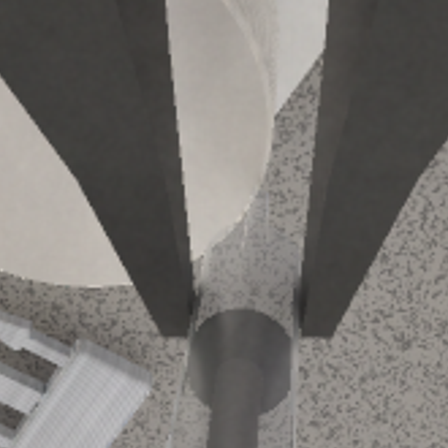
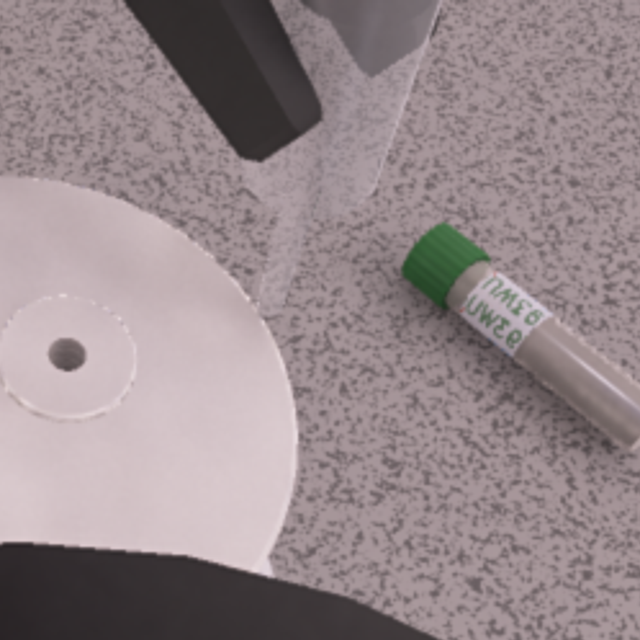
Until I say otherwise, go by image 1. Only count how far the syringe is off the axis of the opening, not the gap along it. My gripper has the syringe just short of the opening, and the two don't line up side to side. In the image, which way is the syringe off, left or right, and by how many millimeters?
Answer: Right, 27.5 mm
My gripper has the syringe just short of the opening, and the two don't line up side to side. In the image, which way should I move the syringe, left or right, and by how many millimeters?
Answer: Left, 27.5 mm
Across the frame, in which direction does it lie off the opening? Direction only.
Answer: right
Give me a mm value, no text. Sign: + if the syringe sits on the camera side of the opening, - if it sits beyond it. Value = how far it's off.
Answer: -7.4
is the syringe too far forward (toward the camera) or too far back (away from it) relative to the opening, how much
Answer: too far back, 7.4 mm
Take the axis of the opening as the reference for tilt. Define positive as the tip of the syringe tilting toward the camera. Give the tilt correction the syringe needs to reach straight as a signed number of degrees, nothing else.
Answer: 7
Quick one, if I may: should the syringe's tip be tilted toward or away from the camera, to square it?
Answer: Toward
